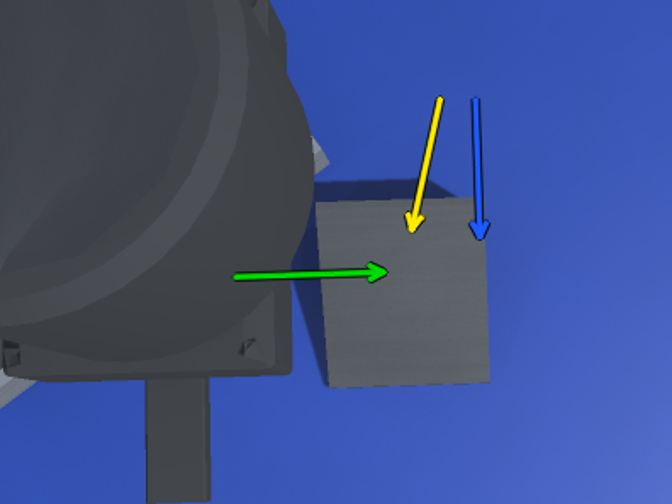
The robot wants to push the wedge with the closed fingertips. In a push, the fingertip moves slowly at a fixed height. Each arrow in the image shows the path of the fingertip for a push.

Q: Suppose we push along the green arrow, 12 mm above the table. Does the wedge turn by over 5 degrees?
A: No
